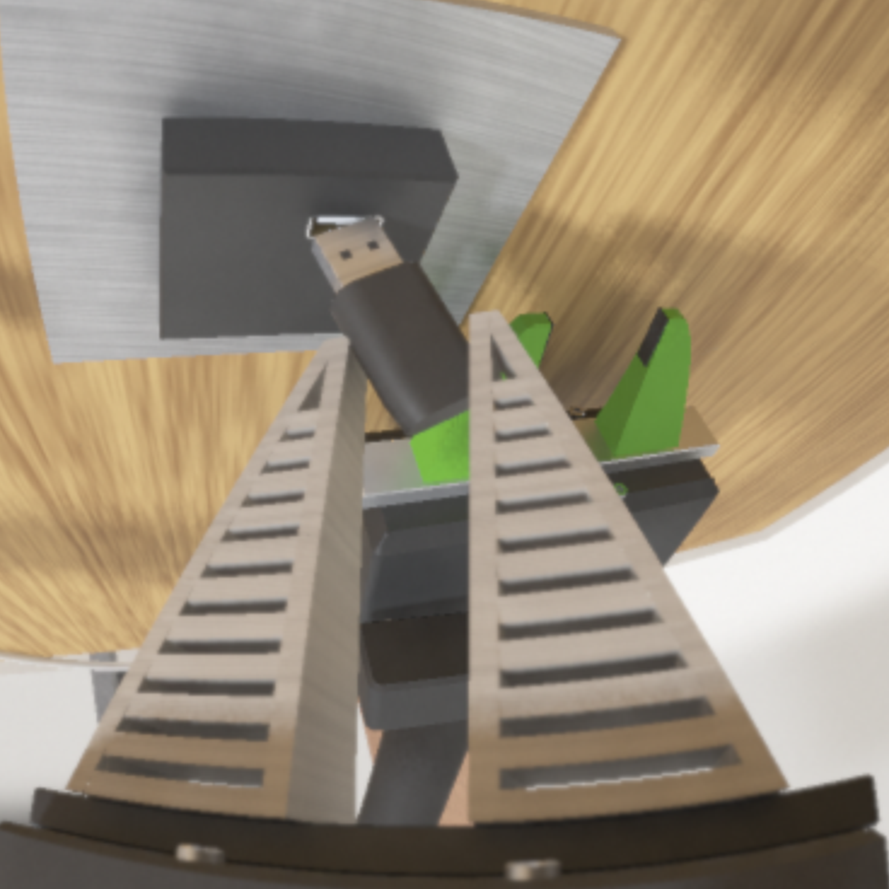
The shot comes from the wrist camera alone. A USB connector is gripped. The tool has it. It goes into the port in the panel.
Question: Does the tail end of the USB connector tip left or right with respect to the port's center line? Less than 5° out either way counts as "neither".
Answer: right

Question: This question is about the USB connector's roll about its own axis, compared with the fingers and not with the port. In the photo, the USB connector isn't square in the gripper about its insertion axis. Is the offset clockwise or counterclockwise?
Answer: Clockwise

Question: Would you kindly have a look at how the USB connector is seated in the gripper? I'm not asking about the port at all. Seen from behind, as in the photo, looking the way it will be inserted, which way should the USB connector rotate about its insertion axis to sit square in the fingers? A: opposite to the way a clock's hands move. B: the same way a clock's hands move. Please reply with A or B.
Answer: A

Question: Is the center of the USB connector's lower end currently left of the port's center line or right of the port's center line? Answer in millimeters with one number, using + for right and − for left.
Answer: -0.5

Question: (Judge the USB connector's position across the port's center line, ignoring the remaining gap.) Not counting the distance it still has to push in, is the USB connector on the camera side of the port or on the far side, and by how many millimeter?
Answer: On the camera side, 1.3 mm.

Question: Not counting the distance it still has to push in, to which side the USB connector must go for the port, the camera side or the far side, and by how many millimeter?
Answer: To the far side, 1.3 mm.

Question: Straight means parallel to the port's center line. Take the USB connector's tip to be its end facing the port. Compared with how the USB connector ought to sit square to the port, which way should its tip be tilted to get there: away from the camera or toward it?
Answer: Away from the camera

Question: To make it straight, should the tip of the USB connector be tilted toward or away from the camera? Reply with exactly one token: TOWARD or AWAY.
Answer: AWAY

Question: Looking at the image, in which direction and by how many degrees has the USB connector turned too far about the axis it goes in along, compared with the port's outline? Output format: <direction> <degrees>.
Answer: counterclockwise 7

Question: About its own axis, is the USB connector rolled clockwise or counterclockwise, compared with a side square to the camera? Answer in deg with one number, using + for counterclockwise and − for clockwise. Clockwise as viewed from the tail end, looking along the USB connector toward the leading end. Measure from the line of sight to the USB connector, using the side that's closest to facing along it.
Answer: -24
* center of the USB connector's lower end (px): (342, 232)
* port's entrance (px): (344, 227)
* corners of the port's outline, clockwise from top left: (313, 216), (381, 218), (374, 237), (308, 236)
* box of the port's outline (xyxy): [308, 216, 381, 237]
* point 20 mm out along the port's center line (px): (365, 315)
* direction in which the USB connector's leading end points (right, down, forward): [-0.49, -0.84, 0.22]
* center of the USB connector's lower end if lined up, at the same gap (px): (346, 236)
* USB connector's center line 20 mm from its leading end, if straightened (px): (363, 323)
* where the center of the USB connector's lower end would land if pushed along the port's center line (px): (340, 222)
